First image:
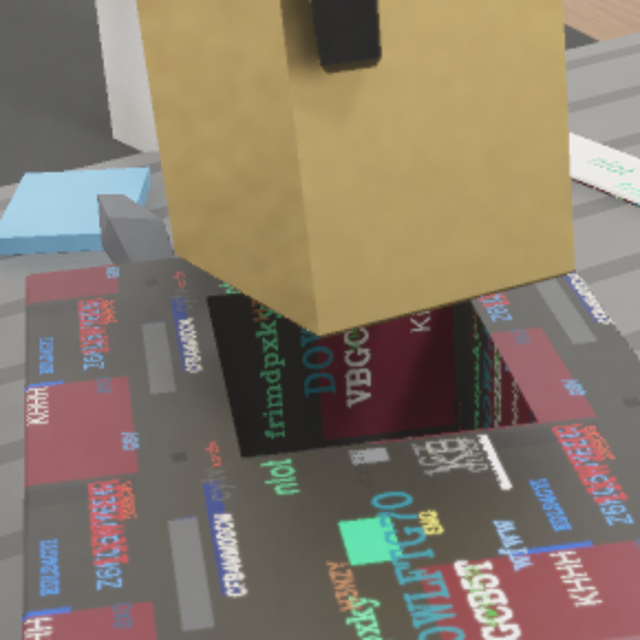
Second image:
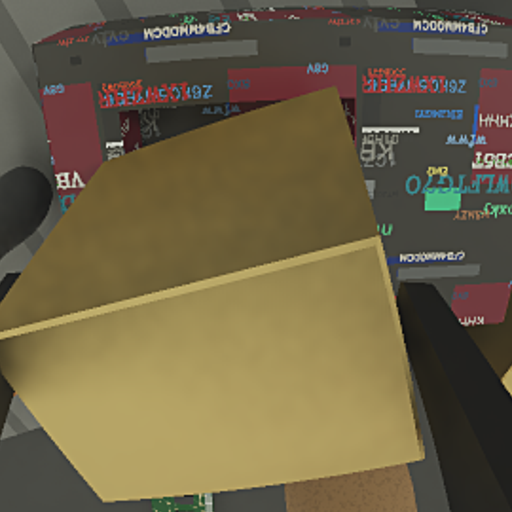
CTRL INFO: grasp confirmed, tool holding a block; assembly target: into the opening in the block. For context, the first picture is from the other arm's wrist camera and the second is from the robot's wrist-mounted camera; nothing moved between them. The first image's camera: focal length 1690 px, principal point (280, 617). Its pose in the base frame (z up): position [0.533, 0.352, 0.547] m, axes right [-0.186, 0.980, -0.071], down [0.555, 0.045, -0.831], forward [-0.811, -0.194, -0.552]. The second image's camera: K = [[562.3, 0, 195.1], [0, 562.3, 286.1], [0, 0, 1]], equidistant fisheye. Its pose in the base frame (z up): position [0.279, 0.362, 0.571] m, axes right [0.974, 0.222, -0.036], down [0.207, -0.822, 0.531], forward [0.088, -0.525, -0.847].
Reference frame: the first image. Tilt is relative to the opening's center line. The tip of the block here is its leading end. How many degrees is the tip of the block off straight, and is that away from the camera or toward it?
6°, toward the camera
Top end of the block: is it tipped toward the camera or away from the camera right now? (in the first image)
away
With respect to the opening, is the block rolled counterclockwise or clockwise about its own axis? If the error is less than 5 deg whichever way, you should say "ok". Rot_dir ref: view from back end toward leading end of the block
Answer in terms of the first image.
Counterclockwise
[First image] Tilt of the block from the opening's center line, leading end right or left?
Right
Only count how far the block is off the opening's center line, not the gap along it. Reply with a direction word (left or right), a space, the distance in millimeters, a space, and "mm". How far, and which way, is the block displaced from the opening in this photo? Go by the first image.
right 1 mm
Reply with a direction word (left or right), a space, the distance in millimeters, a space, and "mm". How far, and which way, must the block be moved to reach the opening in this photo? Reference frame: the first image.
left 1 mm
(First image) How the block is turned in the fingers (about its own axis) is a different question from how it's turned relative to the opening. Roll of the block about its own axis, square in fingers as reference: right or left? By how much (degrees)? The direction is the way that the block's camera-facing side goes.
Right, 23 deg
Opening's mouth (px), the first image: (357, 353)
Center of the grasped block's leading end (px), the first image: (361, 265)
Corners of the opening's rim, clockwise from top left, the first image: (205, 296), (452, 268), (538, 422), (241, 458)
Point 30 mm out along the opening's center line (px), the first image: (347, 163)
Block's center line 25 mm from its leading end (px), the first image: (343, 94)
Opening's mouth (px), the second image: (242, 181)
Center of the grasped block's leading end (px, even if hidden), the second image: (244, 198)
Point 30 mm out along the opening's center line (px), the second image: (247, 233)
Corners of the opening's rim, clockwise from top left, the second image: (118, 111), (355, 97), (350, 247), (140, 259)
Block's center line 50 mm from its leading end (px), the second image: (219, 335)
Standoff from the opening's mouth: 14 mm
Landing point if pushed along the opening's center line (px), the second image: (242, 176)
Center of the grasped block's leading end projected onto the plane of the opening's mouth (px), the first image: (365, 353)
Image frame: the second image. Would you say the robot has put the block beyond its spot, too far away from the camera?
No
